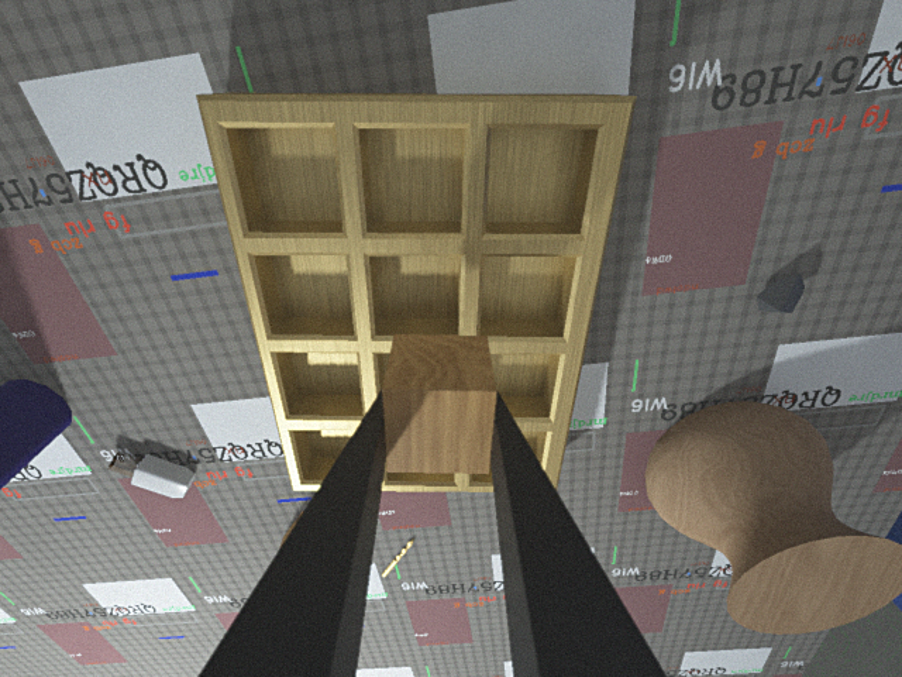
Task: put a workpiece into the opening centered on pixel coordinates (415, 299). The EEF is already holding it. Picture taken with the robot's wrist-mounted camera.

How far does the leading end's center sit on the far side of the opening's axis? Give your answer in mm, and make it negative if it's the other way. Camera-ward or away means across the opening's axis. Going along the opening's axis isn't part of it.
15.4
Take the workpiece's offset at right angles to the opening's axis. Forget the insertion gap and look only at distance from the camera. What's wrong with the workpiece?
Too far from the camera.
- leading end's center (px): (439, 373)
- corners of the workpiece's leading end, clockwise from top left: (393, 333), (487, 335), (481, 409), (397, 408)
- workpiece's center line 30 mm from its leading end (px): (438, 423)
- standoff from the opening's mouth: 33.2 mm
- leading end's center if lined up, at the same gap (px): (410, 337)
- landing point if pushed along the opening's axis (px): (440, 332)
